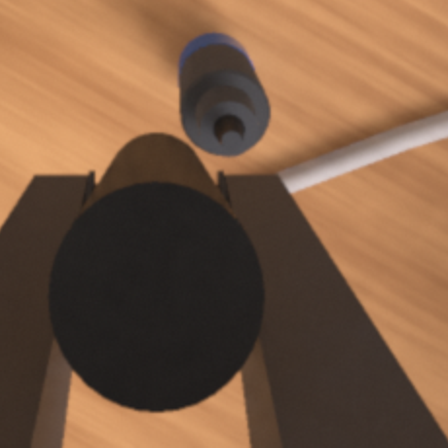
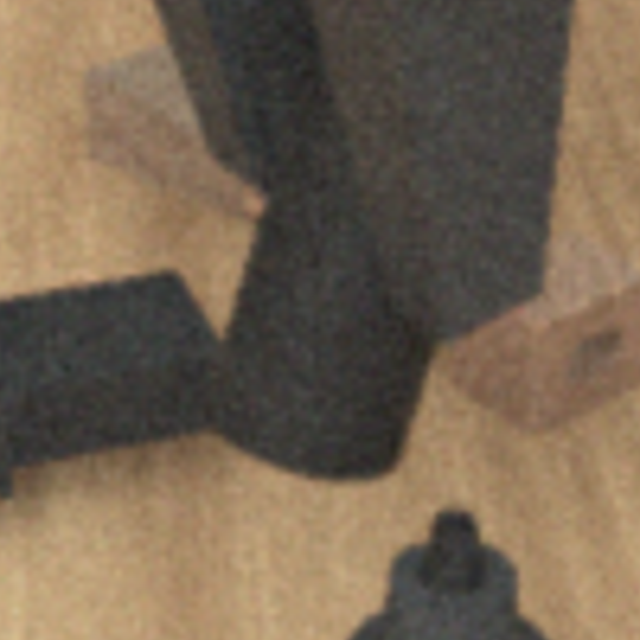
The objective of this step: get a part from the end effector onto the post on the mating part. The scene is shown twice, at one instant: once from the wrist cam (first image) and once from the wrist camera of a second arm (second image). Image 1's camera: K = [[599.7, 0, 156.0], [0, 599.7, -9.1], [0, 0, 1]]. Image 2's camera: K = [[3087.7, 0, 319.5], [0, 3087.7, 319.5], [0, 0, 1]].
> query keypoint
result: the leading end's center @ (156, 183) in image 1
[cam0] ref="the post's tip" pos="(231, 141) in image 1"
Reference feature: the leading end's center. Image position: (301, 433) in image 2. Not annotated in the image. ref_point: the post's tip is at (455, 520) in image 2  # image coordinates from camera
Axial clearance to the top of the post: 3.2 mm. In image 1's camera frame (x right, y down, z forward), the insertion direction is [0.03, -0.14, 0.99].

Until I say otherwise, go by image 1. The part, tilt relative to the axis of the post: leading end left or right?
left
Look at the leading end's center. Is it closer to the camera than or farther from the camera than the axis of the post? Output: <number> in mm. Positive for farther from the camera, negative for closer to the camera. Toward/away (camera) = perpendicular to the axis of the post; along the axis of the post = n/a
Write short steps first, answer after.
Image 1: leading end at (156, 183), post at (231, 141)
Image 2: leading end at (301, 433), post at (455, 520)
Let g be the gap along the axis, d the offset away from image 1's camera, and s the offset to the right in image 1
s ≈ -12.7 mm
In image 1 it looks 3.8 mm out along the axis: 0.39 g + 0.91 d + 0.15 s = 3.8
In image 2 it looks 6.2 mm out along the axis: 0.82 g - 0.39 d - 0.43 s = 6.2
Solving: g = 3.2 mm, d = 4.9 mm
=> 4.9
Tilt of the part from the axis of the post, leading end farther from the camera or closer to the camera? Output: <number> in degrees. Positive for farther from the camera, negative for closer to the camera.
17
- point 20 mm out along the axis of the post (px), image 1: (246, 200)
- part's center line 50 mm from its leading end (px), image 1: (156, 280)
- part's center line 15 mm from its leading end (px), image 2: (355, 261)
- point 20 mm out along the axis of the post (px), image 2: (464, 296)
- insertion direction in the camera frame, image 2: [-0.01, 0.85, 0.52]
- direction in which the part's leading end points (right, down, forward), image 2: [-0.27, 0.88, 0.38]
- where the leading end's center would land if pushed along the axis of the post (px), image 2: (301, 468)
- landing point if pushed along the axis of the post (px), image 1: (157, 174)
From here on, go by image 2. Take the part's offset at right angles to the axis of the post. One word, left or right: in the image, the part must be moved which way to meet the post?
right
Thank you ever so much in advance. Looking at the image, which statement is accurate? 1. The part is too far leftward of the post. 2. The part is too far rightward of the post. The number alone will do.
1
